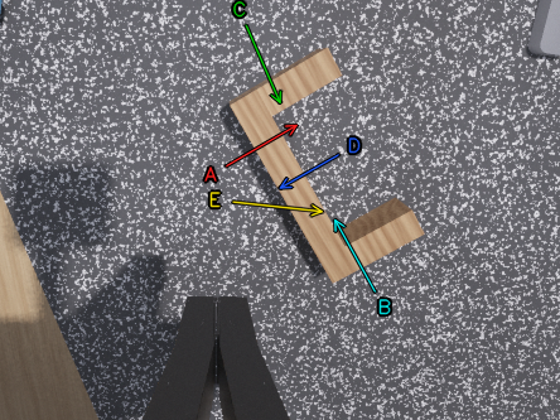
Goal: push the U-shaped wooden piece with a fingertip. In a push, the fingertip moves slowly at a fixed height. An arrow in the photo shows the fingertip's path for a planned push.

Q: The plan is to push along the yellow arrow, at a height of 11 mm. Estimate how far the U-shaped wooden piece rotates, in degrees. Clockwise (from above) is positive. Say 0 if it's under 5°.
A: -20
